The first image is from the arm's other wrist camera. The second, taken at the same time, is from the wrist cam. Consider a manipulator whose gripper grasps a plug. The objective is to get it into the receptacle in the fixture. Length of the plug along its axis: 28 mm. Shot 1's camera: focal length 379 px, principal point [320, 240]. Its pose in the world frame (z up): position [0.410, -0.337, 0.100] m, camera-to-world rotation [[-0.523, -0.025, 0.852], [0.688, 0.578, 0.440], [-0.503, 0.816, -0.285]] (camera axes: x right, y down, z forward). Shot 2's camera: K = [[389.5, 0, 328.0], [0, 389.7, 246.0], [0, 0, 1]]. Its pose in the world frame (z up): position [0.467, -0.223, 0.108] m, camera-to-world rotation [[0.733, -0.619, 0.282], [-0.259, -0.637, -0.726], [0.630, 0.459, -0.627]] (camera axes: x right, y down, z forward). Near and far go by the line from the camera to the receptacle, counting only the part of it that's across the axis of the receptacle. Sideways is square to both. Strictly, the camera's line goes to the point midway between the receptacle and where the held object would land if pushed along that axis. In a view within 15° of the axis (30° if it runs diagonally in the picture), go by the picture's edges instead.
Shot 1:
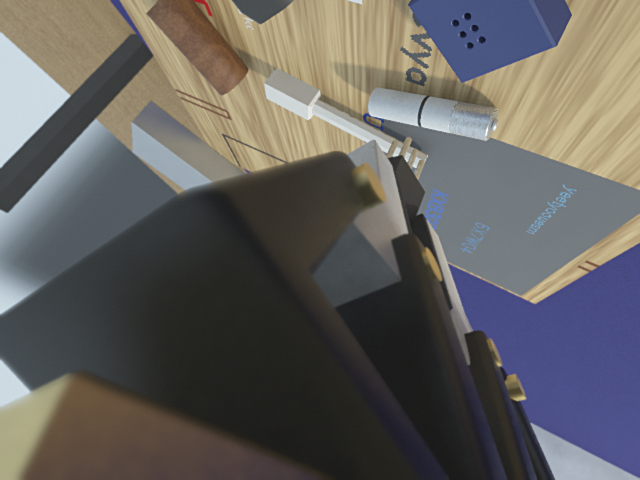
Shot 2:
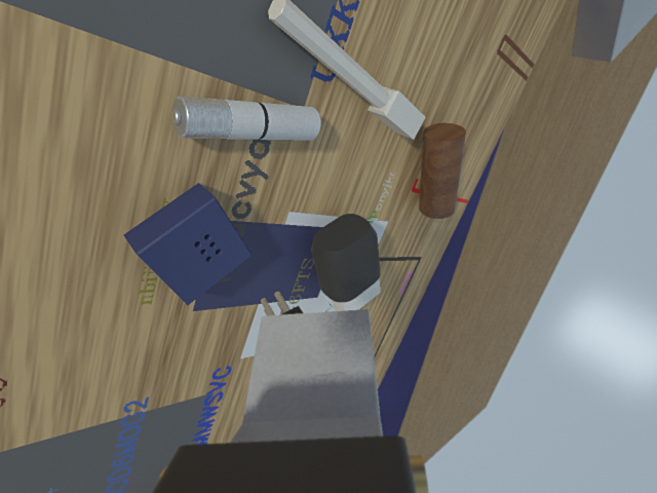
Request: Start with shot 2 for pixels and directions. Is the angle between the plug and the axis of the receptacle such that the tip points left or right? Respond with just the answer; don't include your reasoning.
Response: Right
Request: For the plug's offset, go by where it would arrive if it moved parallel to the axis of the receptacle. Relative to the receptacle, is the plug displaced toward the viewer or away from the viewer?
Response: Toward the viewer
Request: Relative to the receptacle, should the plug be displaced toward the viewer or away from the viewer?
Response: Away from the viewer
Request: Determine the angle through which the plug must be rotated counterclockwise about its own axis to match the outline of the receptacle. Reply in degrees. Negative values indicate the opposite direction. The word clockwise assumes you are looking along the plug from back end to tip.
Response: 10
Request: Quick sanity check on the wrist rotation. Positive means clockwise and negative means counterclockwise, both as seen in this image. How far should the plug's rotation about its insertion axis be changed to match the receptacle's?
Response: -10°
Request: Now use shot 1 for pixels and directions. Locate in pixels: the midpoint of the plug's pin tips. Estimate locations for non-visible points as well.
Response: [408, 152]
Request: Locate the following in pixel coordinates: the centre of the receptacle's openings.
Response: [468, 31]
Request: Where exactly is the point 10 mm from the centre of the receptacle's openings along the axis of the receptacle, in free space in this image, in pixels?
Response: [452, 58]
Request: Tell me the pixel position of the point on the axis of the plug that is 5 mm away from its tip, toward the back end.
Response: [402, 167]
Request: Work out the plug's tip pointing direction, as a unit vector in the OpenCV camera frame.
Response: [0.40, -0.80, 0.44]
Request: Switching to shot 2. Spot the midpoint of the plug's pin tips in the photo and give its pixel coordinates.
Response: [273, 306]
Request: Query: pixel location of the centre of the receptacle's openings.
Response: [208, 248]
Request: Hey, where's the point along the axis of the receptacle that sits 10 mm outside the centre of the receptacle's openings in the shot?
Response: [223, 264]
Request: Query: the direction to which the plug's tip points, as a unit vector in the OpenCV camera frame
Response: [-0.49, -0.57, 0.66]
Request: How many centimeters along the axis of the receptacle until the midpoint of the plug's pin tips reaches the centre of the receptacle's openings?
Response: 3.67 cm
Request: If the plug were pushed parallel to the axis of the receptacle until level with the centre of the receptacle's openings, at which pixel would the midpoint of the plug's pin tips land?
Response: [206, 237]
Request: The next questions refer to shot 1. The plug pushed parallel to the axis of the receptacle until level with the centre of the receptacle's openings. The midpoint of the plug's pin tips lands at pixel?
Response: [470, 45]
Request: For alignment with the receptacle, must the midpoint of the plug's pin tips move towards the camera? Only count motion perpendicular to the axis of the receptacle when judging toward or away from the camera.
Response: Yes
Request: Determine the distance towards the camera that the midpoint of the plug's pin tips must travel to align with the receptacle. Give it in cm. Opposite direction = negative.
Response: 0.31
